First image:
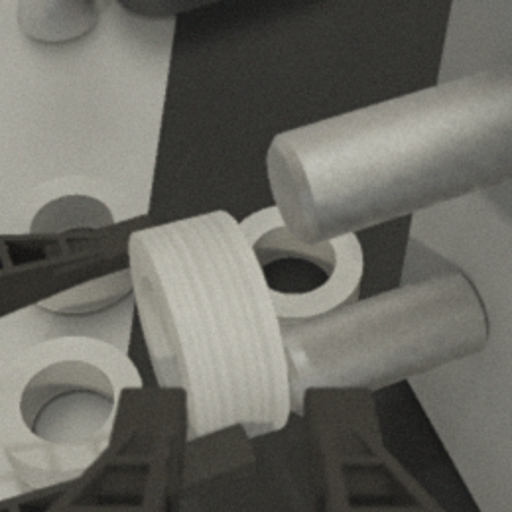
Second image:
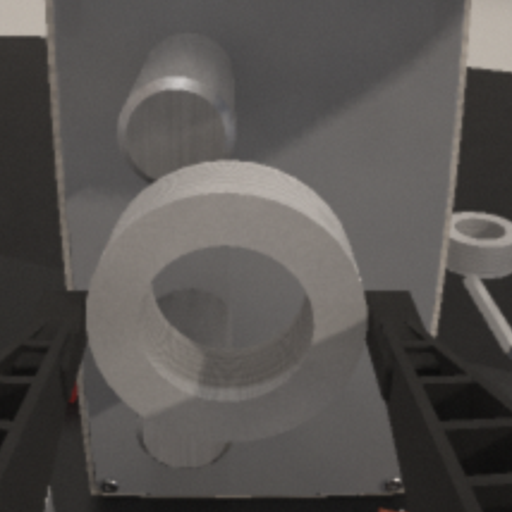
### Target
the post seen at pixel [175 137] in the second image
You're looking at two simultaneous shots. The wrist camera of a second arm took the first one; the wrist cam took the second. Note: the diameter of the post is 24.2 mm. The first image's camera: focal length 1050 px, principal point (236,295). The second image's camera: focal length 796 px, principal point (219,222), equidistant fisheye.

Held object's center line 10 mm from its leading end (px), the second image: (227,302)
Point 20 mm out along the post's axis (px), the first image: (195,222)
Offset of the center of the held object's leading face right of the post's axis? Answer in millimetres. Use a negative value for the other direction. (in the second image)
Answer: 12.8
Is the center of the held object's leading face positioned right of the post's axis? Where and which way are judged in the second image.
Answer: Yes
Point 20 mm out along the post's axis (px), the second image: (168,170)
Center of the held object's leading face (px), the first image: (248,319)
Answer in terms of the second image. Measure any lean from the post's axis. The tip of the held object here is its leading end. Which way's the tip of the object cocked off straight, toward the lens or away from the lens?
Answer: Away
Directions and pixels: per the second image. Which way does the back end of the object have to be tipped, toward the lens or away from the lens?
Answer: Away from the lens
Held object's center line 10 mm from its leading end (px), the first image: (205,331)
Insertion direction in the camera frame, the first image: [0.93, -0.31, 0.19]
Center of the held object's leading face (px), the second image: (228,281)
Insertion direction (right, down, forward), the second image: [0.01, -0.40, 0.92]
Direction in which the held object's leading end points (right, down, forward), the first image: [0.94, -0.26, 0.22]
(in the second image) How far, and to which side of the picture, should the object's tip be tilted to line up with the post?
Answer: 2° to the left
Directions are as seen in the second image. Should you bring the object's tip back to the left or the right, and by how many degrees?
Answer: The left, 2°
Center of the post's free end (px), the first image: (285,193)
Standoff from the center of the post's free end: 12.9 mm
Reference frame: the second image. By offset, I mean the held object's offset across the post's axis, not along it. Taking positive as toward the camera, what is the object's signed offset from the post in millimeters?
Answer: -24.7 mm
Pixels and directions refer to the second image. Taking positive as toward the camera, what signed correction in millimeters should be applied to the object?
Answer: +24.7 mm
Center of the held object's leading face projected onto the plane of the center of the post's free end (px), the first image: (302,301)
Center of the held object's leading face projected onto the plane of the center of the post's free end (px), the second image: (228,253)
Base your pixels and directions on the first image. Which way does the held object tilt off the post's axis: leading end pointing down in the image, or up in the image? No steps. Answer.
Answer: Down
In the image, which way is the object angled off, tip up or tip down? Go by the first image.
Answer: Tip down
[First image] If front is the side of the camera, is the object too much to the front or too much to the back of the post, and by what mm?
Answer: Too much to the back, 15.2 mm.
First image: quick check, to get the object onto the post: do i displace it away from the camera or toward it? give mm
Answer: toward the camera, 15.2 mm
